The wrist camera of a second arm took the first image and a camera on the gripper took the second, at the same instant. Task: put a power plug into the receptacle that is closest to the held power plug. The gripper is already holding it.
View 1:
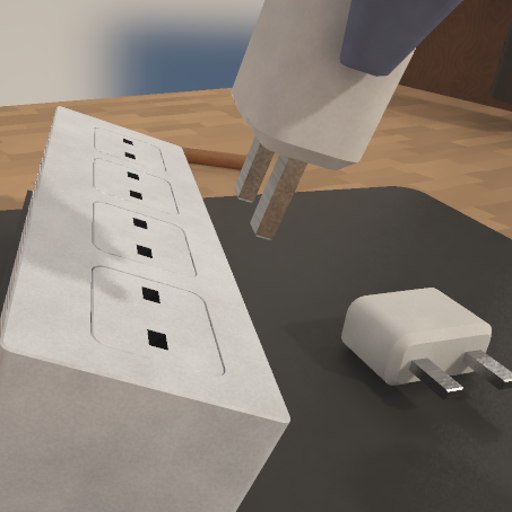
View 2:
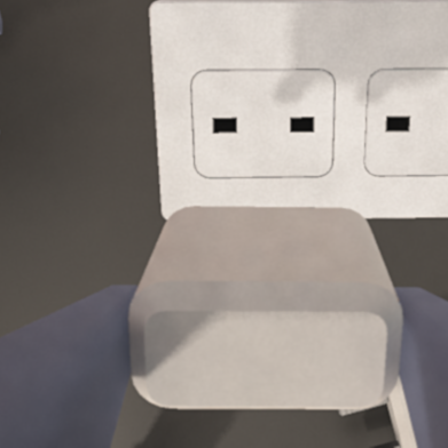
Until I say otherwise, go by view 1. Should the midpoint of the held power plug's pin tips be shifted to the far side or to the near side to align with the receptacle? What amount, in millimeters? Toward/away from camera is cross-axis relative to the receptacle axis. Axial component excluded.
near side, 4 mm
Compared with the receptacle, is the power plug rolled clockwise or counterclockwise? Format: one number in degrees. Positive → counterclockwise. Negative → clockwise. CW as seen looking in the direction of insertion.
-1
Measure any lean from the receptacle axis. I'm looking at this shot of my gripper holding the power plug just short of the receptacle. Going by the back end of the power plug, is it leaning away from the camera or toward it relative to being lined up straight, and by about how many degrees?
Toward the camera, 2°
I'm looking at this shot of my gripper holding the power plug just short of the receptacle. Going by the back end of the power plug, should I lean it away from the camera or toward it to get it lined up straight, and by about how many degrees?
Away from the camera, 2°
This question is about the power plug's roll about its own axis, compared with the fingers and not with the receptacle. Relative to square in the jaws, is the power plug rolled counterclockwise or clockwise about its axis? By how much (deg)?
0°
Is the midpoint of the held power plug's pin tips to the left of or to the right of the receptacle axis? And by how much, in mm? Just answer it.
right, 11 mm
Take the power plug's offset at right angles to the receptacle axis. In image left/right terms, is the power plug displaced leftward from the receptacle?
No
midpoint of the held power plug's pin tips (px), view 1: [251, 213]
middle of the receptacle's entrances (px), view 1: [154, 315]
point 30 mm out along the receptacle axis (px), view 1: [200, 206]
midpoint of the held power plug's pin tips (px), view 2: [267, 213]
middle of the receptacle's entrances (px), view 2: [263, 125]
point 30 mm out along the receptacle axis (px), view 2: [263, 163]
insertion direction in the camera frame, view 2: [-0.03, -0.27, 0.96]
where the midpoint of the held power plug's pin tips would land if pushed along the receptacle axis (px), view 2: [266, 164]
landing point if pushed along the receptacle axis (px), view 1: [198, 326]
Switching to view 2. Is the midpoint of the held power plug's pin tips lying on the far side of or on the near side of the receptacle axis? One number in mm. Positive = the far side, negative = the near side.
12
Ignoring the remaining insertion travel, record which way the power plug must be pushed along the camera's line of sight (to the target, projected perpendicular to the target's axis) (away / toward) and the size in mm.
Toward, 12 mm
